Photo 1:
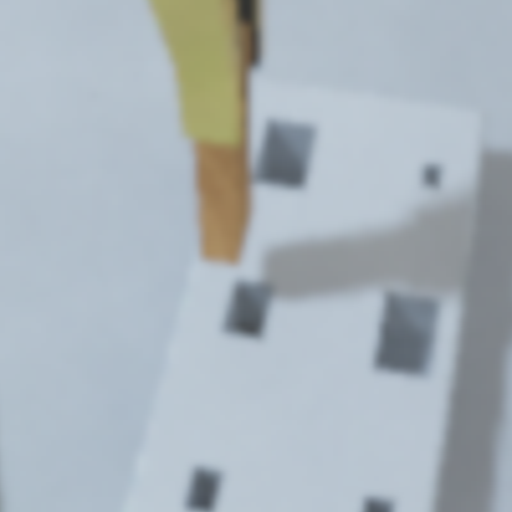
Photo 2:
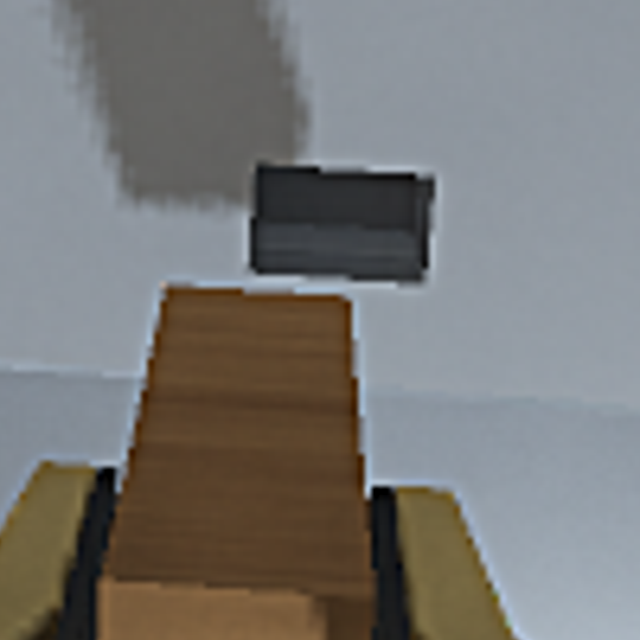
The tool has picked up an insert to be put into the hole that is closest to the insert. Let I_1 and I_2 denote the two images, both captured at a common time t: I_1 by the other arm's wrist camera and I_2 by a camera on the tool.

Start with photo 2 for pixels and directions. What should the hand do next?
Move the insert 7.8 mm right and 6.3 mm up in the image. Then slide it straight in.
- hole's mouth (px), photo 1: (248, 308)
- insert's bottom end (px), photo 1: (227, 237)
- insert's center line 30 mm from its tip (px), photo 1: (223, 161)
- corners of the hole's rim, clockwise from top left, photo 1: (234, 278), (275, 284), (262, 340), (220, 333)
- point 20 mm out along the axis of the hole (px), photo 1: (247, 264)
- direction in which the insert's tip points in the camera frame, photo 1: [0.04, 0.63, 0.77]
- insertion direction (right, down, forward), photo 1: [0.04, 0.63, 0.77]
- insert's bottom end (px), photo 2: (253, 344)
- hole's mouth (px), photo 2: (340, 224)
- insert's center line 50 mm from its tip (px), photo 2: (239, 555)
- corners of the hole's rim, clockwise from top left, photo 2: (255, 163), (435, 175), (425, 285), (247, 272)
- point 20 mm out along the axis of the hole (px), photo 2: (344, 278)
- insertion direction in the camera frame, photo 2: [0.06, -0.30, 0.95]
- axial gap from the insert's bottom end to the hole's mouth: 19.3 mm
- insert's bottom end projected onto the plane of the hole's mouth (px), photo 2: (257, 287)
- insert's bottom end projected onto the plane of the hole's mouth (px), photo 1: (228, 280)
